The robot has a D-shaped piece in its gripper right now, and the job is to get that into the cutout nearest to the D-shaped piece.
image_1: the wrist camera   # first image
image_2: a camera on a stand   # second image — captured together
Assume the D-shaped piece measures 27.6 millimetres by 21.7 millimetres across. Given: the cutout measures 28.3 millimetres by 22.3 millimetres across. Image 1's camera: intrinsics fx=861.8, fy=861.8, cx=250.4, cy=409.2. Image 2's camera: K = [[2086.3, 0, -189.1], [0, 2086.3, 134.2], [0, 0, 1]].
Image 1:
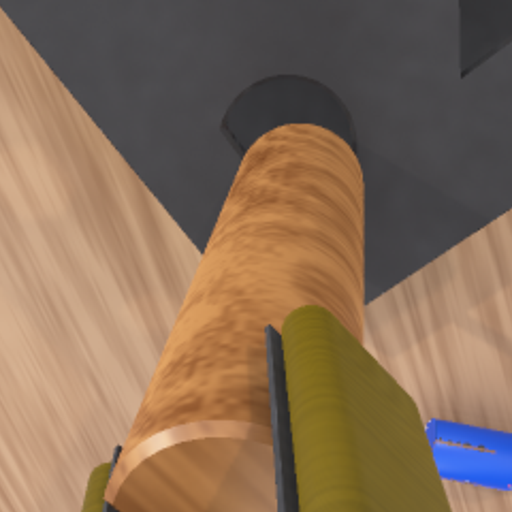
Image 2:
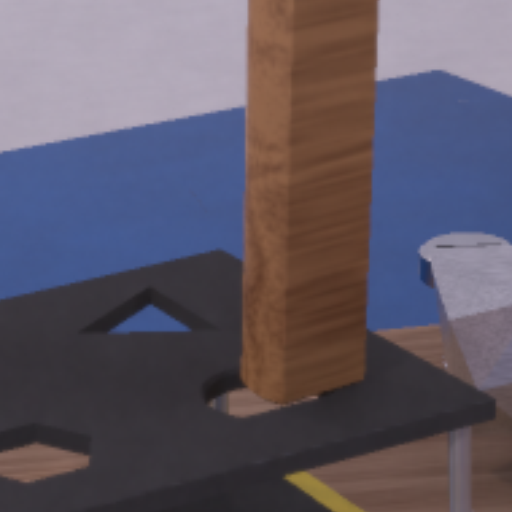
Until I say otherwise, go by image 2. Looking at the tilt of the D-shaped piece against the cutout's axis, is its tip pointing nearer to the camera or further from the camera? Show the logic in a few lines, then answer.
If it were straight, the D-shaped piece would be seen about 66° from end-on
It's seen about 62° from end-on
Its tail end leans 66 - 62 = 4° nearer to the camera, so its tip points further from the camera
Answer: further
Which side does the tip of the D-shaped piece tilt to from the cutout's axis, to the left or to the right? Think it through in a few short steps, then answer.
Tip at (302, 382)
50 mm back along its center line: (308, 181)
If it were straight, that would be at (296, 176)
The difference has a component of 11.0 px to the right
At about 4.61 px/mm, that's 11.0 / 4.61 = 2.4 mm
Its tail end leans asin(2.4 / 50) = 3° that way, so its tip points to the left
Answer: left
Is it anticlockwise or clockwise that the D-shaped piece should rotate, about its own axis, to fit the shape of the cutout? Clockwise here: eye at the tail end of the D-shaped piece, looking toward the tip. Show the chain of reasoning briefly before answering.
Across its tip, its midline runs from (257, 395) to (346, 368)
Matched to the cutout, that would run from (255, 393) to (348, 370)
So it's rolled about 4° anticlockwise
Answer: clockwise
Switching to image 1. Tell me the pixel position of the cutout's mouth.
(286, 148)
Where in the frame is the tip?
(300, 186)
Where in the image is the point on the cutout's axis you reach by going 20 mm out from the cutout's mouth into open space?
(285, 170)
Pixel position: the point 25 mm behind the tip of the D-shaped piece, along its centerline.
(292, 225)
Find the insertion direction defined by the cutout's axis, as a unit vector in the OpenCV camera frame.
[0.05, -0.48, 0.88]
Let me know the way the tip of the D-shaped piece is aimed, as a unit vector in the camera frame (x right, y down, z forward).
[0.11, -0.53, 0.84]
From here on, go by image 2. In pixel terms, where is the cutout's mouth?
(266, 391)
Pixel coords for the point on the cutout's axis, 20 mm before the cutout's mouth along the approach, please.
(264, 310)
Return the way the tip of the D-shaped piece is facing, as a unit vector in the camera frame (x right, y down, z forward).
[0.06, 0.93, 0.35]
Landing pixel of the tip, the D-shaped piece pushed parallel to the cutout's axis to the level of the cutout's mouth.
(302, 386)
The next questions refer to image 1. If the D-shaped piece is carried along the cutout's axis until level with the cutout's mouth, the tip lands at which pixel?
(300, 185)
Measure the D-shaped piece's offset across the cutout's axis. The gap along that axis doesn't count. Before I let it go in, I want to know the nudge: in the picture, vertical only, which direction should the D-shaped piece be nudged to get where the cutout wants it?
Up
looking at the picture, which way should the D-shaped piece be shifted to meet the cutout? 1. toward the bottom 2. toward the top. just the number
2
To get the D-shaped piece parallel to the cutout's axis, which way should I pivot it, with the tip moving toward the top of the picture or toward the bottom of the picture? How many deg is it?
down, 3°
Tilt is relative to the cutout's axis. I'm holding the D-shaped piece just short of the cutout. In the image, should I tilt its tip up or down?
Down
